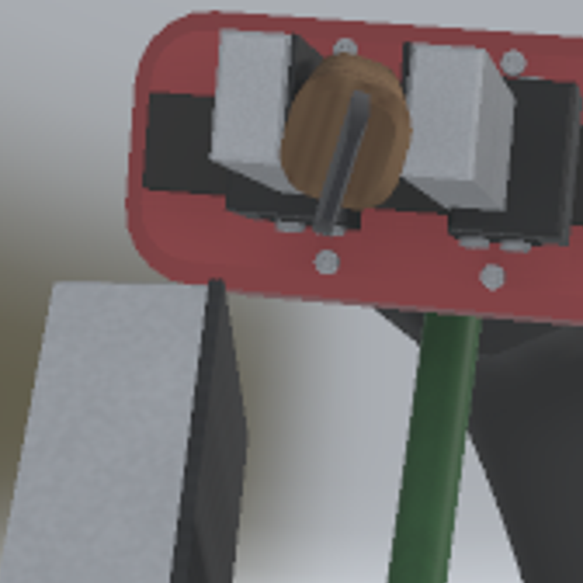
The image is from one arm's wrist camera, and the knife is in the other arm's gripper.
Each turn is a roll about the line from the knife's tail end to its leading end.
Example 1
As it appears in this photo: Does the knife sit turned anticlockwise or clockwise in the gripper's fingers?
Clockwise

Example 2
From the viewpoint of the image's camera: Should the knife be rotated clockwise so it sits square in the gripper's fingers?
No
